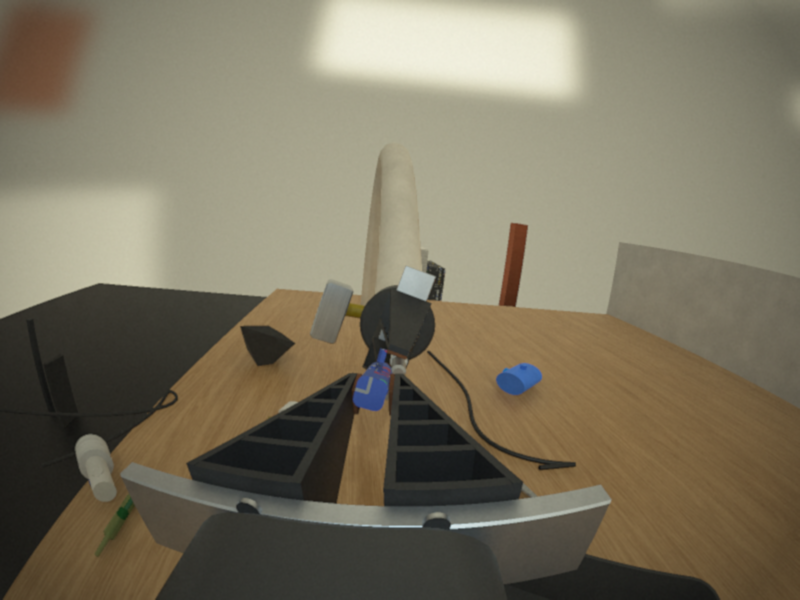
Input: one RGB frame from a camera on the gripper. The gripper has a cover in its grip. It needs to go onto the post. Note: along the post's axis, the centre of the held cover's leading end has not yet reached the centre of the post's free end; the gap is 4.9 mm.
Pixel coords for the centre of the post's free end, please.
(398, 372)
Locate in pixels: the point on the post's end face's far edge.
(397, 377)
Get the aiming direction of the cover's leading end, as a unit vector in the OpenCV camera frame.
[0.00, 0.09, 1.00]
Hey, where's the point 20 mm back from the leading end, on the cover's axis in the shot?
(376, 380)
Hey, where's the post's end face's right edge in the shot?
(403, 373)
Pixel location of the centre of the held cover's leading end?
(379, 373)
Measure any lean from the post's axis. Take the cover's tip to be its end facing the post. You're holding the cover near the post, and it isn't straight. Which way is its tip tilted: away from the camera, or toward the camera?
away
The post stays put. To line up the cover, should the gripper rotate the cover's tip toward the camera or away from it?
Rotate the tip 10° toward the camera.
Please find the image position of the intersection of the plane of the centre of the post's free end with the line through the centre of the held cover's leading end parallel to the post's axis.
(380, 371)
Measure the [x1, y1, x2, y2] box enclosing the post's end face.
[393, 368, 403, 377]
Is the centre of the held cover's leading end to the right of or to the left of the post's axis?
Left
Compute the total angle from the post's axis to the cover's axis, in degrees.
10
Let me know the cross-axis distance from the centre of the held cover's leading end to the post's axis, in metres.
0.0087
